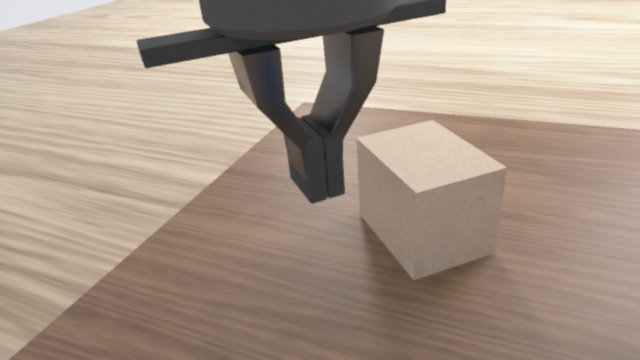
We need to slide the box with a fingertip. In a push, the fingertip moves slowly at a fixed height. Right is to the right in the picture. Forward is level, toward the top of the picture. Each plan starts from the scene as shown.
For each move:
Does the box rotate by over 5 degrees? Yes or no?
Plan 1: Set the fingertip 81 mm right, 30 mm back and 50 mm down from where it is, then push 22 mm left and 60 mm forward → No
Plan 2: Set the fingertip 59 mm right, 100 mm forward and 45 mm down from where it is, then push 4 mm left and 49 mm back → No
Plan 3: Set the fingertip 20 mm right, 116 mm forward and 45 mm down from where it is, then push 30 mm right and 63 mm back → No
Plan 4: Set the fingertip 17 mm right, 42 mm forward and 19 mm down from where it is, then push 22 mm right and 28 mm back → Yes
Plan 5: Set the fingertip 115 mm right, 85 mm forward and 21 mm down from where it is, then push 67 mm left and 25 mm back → Yes
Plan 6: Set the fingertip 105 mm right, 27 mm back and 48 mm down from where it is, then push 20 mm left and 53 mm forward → Yes
